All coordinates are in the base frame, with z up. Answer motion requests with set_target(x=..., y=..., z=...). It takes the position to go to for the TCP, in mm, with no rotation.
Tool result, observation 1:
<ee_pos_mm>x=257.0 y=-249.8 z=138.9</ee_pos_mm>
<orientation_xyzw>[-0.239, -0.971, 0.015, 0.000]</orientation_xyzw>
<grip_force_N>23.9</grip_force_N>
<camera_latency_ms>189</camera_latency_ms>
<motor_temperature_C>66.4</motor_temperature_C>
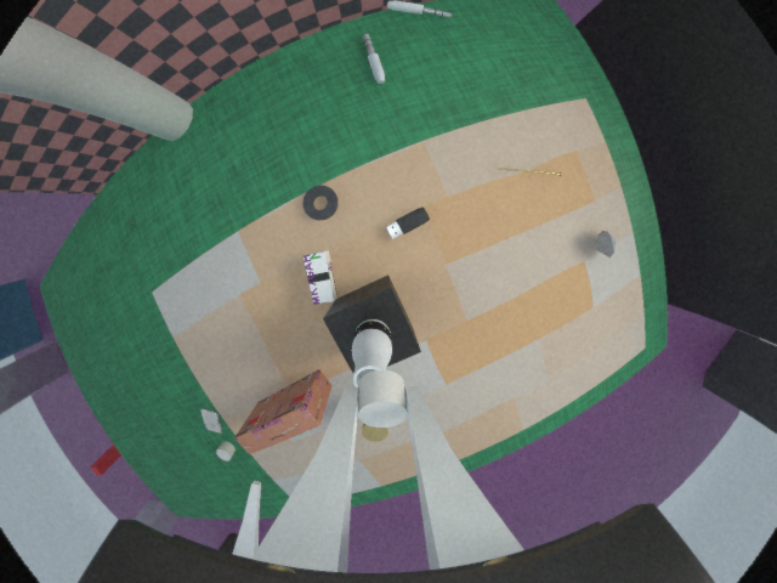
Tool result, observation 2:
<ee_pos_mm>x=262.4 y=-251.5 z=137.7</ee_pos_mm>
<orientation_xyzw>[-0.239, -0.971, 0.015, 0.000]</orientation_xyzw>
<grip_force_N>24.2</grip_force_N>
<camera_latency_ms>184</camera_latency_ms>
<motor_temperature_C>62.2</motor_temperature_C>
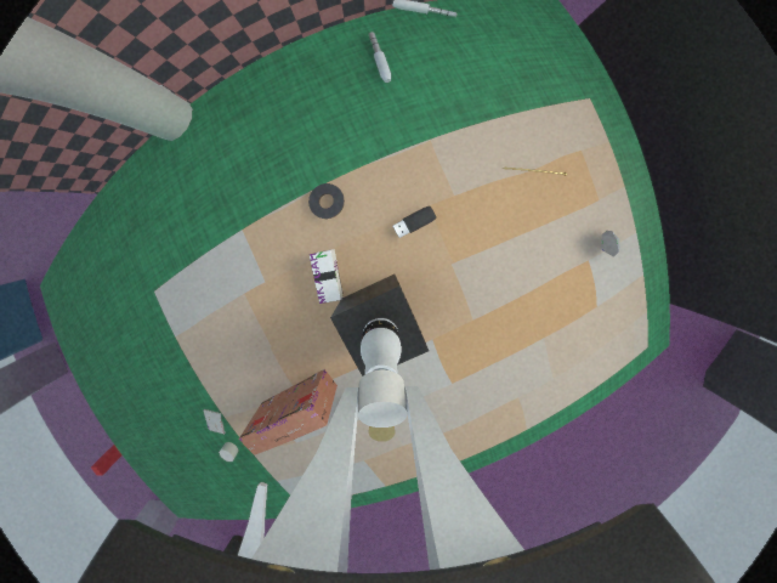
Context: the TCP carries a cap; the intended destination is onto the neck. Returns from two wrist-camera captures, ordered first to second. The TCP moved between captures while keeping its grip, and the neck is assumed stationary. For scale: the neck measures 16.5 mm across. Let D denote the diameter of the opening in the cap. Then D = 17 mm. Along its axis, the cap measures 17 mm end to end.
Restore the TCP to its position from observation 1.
set_target(x=257.0, y=-249.8, z=138.9)

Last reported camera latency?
184 ms

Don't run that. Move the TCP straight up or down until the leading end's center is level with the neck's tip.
set_target(x=262.4, y=-251.5, z=127.9)
